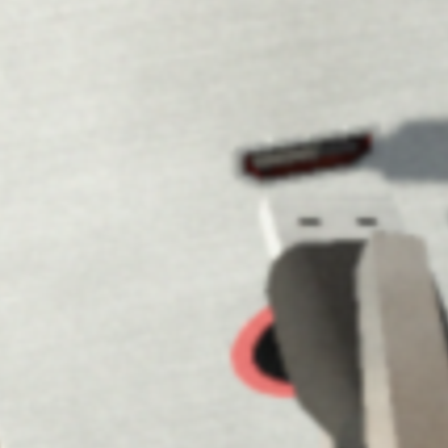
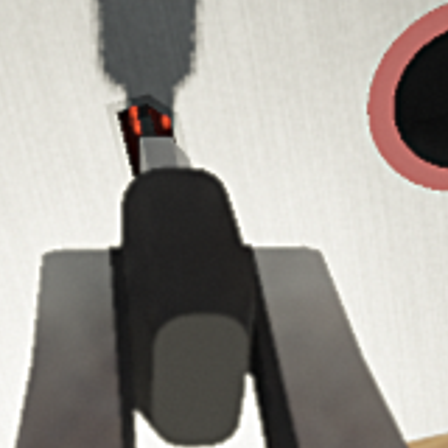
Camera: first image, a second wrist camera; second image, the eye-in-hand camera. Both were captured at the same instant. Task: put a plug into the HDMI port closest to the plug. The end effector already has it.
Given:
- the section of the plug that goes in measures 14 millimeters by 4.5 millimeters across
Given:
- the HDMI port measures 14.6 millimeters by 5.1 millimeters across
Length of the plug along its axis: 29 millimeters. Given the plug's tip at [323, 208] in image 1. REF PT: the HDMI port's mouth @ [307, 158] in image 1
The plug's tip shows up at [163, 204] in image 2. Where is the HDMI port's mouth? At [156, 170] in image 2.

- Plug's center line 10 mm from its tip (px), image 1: [346, 277]
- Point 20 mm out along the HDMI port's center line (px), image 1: [352, 293]
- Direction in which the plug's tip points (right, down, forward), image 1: [-0.25, -0.74, 0.62]
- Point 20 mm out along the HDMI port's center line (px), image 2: [175, 267]
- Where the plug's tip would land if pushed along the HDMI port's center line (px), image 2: [157, 171]
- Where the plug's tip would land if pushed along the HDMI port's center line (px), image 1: [307, 158]

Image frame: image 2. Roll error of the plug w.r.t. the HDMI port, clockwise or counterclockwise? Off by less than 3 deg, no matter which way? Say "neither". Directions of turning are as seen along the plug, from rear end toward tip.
Clockwise
